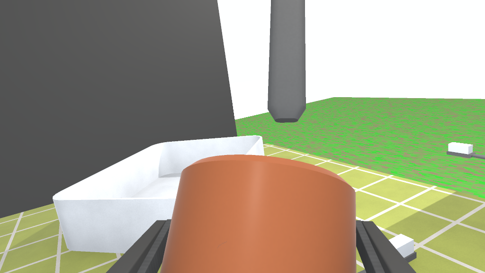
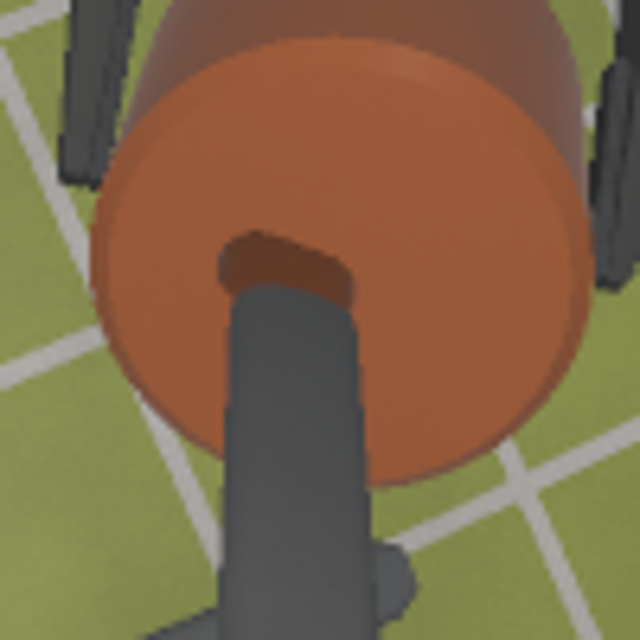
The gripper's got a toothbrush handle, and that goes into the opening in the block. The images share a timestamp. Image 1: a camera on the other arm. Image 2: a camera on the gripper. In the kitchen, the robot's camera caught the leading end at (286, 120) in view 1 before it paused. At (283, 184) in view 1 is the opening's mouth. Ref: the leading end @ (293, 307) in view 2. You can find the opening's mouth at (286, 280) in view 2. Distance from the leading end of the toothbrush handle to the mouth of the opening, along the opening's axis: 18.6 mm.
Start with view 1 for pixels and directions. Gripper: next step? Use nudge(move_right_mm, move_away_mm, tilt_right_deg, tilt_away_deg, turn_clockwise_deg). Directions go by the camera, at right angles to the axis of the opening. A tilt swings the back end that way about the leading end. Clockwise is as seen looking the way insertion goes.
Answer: nudge(0.6, 6.9, 4, 5, 4)
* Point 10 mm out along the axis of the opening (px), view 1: (285, 154)
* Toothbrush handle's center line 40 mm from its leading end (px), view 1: (287, 14)
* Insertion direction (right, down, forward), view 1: [-0.13, 0.92, -0.38]
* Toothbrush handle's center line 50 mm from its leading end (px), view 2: (297, 568)
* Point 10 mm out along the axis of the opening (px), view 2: (278, 326)
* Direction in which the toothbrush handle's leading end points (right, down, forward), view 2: [0.01, -0.35, 0.94]
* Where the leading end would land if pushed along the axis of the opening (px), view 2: (307, 222)
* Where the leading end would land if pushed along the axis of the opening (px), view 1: (281, 177)
